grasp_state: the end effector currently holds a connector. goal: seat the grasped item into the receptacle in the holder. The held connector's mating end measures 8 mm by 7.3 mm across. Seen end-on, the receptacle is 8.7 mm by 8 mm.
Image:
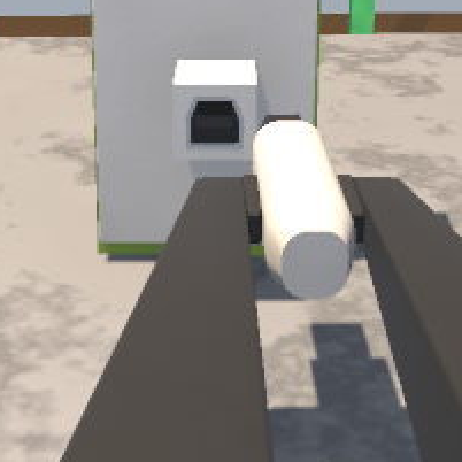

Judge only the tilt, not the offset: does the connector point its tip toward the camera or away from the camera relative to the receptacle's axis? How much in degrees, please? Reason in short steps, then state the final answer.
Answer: If it were straight, the connector would be seen about 19° from end-on
It's seen about 18° from end-on
Its rear end leans 19 - 18 = 1° toward the camera, so its tip points away from the camera
=> away, 1°
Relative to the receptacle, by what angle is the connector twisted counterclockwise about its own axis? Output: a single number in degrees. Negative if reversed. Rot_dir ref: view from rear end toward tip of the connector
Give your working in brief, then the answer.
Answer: Across its tip, its midline runs from (258, 134) to (305, 134)
Matched to the receptacle, that would run from (258, 134) to (305, 134)
So it's rolled about 0°
=> 0
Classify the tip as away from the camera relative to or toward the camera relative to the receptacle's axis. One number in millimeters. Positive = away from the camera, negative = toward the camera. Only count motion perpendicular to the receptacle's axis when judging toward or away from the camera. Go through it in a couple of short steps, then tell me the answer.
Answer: Tip at (282, 134), receptacle at (214, 122)
Gap along the axis ≈ 8.6 mm
Pushed straight in, it lands at (280, 119)
Its miss has a component of 2.1 px toward the camera
Scale that way ≈ 5.34 px/mm
Offset = 2.1 / 5.34 = 0.4 mm
=> -0.4
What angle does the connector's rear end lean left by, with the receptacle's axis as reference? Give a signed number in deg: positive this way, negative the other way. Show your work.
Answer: Tip at (282, 134)
50 mm back along its center line: (312, 255)
If it were straight, that would be at (297, 260)
The difference has a component of 15.5 px right
At about 7.99 px/mm, that's 15.5 / 7.99 = 1.9 mm
Its rear end leans asin(1.9 / 50) = 2° that way, so its tip points left
=> -2
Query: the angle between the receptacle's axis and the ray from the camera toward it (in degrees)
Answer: 18°
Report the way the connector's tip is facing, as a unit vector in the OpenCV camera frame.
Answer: [-0.01, -0.27, 0.96]
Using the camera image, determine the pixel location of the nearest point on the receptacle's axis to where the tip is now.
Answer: (213, 138)
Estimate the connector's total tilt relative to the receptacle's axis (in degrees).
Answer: 2°
